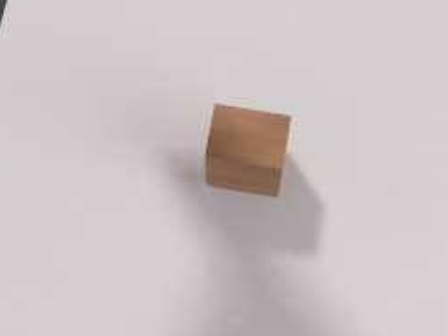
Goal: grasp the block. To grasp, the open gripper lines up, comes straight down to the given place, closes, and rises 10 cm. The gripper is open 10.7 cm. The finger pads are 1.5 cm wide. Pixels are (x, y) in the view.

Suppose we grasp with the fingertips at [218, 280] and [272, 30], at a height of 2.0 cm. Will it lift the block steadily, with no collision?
Yes.
